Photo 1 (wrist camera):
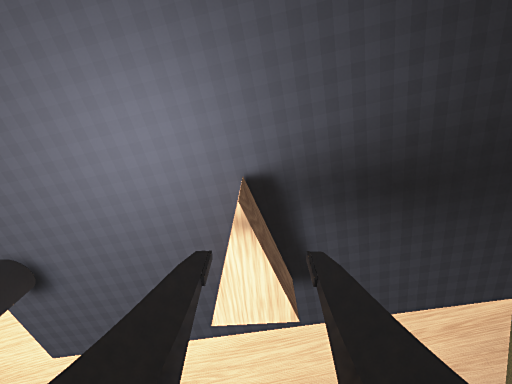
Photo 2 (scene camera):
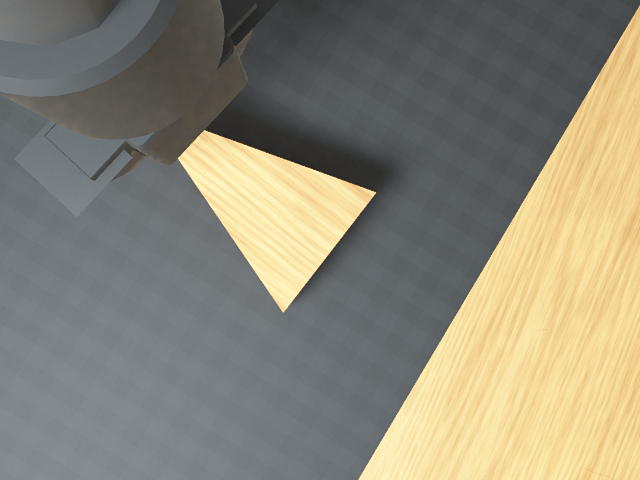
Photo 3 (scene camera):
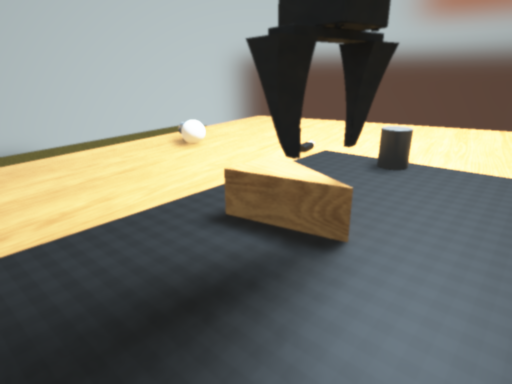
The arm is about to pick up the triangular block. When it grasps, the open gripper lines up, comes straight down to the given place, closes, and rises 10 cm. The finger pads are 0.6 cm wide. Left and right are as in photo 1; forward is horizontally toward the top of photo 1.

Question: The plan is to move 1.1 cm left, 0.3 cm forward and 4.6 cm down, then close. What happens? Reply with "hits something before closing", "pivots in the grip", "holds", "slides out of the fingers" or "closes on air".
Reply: holds

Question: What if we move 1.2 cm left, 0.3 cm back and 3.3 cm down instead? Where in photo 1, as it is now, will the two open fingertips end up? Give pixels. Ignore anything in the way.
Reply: (203, 225) and (278, 226)

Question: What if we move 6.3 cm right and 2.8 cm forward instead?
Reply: (334, 209) and (438, 210)

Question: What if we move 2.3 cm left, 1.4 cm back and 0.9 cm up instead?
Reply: (169, 286) and (264, 287)
